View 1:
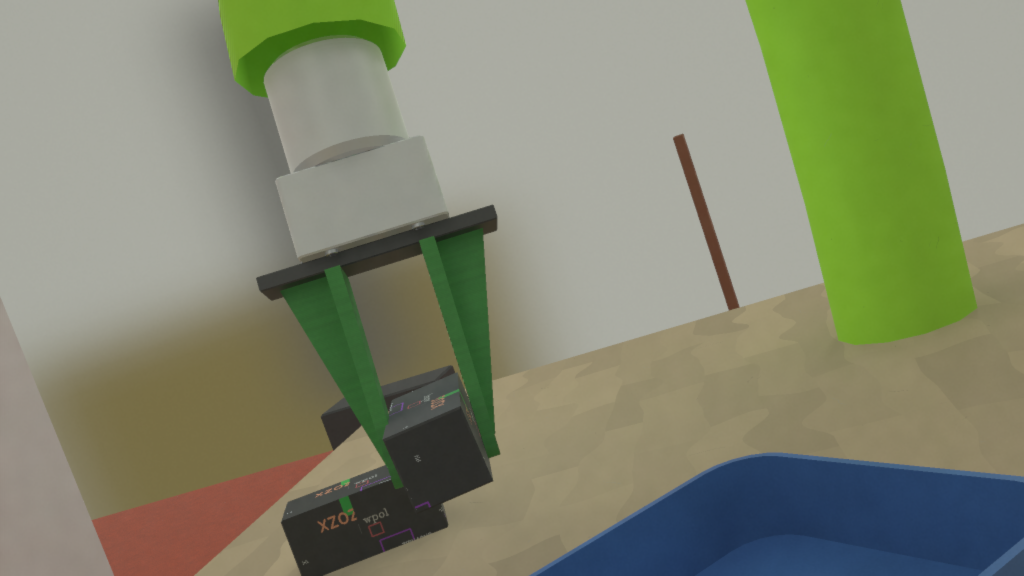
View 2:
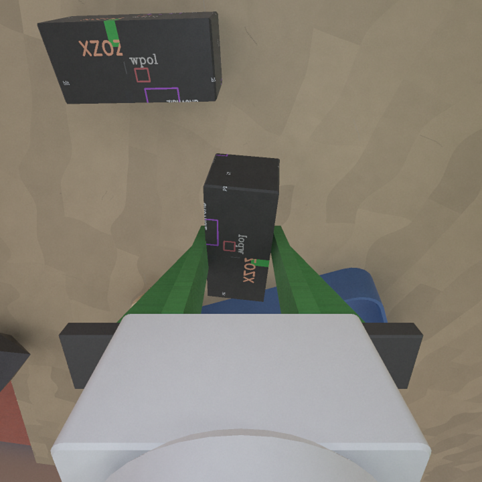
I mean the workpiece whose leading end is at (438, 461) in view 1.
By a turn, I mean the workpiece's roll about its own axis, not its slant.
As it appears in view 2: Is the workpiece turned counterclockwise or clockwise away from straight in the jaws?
clockwise
